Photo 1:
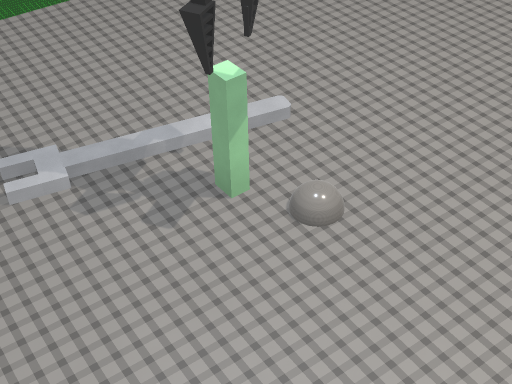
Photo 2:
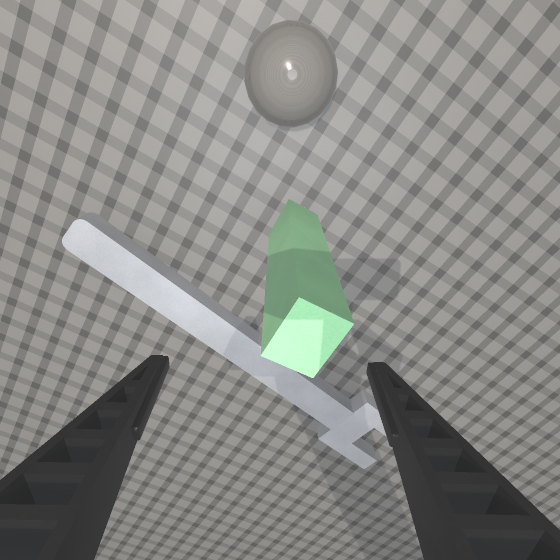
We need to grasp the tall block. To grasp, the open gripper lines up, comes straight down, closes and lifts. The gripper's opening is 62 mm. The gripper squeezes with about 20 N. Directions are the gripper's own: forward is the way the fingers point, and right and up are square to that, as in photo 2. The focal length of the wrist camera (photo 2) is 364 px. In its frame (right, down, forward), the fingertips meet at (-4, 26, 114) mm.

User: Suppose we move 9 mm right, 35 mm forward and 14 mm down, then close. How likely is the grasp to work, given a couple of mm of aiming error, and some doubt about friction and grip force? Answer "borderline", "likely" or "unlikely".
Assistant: unlikely

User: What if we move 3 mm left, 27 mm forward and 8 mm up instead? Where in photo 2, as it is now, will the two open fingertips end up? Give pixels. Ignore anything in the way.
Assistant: (180, 295) and (347, 301)

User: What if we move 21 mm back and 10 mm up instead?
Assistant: (143, 385) and (390, 392)

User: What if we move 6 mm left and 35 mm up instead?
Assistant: (134, 258) and (362, 267)

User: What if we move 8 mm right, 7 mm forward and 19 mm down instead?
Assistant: (201, 391) and (375, 396)

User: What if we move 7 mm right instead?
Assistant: (191, 360) and (388, 366)

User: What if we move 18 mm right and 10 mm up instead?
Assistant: (226, 337) and (429, 344)

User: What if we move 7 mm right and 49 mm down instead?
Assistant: (199, 465) and (365, 469)
